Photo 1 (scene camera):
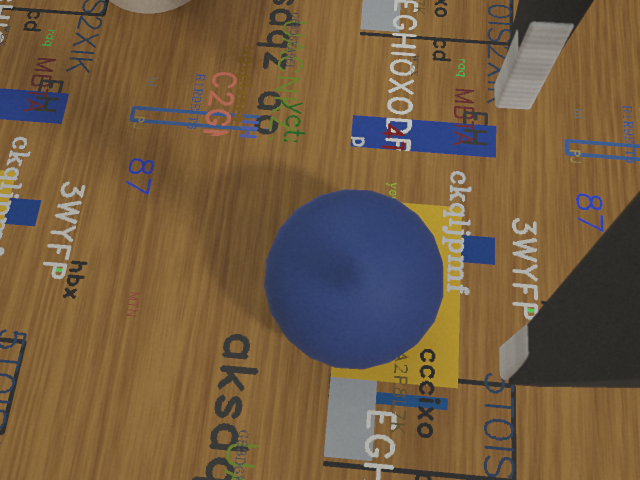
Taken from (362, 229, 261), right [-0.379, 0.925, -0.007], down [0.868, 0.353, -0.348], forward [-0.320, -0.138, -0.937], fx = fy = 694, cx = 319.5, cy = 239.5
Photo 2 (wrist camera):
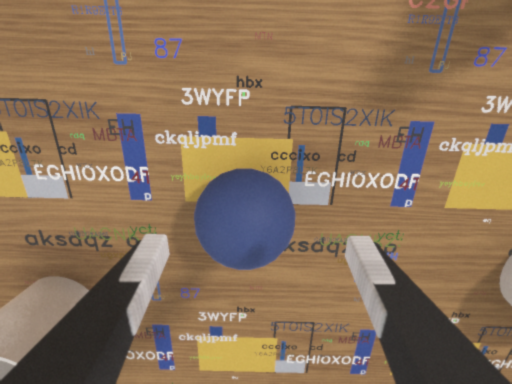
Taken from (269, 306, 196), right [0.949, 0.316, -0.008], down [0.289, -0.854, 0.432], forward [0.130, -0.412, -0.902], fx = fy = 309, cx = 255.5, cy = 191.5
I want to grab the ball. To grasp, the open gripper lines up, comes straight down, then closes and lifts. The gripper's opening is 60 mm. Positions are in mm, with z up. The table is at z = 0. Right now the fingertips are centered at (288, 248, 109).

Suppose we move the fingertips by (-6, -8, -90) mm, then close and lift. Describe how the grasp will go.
A finger catches its edge, and pushes it aside.

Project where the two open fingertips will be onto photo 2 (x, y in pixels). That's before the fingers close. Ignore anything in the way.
(194, 166) and (293, 167)

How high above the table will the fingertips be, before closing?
20 mm

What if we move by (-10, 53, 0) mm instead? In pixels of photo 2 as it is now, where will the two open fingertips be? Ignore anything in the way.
(173, 76) and (401, 77)

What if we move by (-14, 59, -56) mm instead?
(197, 46) and (341, 47)

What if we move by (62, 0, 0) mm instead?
(334, 289) and (499, 291)

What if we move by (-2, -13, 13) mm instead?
(143, 297) and (331, 299)
